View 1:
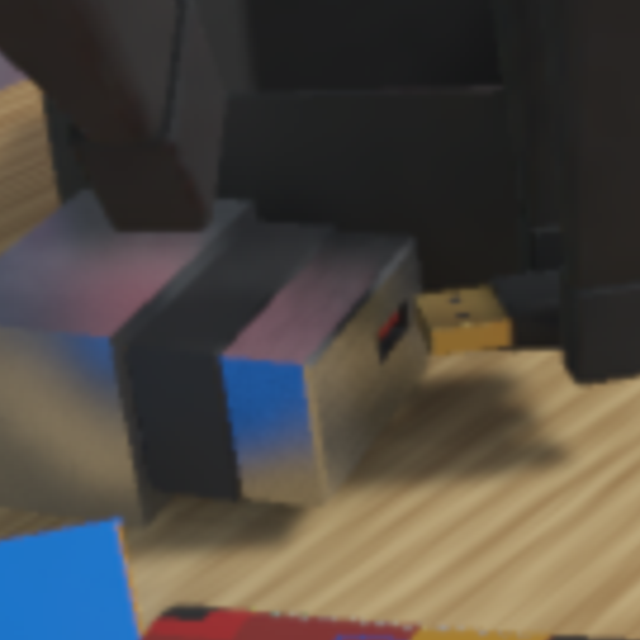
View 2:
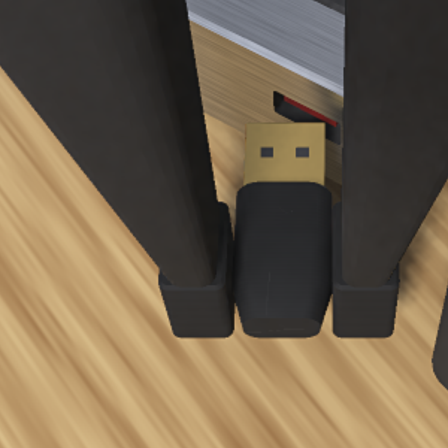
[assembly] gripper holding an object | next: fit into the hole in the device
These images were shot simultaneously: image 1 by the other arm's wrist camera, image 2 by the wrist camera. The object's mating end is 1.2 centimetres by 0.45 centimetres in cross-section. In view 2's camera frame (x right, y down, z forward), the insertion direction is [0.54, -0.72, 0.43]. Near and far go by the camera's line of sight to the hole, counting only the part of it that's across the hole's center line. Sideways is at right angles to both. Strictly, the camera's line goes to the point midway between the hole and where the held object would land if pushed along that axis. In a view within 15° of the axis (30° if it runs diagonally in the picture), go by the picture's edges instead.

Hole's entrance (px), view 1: [393, 331]
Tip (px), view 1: [422, 326]
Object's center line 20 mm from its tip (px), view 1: [551, 308]
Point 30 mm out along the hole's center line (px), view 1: [584, 347]
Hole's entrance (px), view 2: [306, 117]
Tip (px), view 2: [285, 130]
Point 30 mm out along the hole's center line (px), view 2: [192, 251]
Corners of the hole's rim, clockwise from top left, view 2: [272, 89], [341, 124], [340, 146], [273, 111]
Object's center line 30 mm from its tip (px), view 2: [282, 304]
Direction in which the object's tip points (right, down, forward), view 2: [0.00, -0.89, 0.46]
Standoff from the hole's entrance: 5 mm
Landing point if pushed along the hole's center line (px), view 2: [304, 109]
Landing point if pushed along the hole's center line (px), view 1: [390, 323]
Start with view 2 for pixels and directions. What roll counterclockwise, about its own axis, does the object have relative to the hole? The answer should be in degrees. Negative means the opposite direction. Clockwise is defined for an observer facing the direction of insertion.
0.0
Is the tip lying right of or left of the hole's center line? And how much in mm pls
Left, 1 mm
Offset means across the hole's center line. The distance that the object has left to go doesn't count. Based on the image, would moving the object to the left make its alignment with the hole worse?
Yes
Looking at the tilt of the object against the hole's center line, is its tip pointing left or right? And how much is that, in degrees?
Left, 30.7°
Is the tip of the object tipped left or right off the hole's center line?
Left
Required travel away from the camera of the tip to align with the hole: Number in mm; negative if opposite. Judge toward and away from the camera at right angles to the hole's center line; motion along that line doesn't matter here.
1
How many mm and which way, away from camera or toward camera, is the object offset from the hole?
1 mm toward the camera.
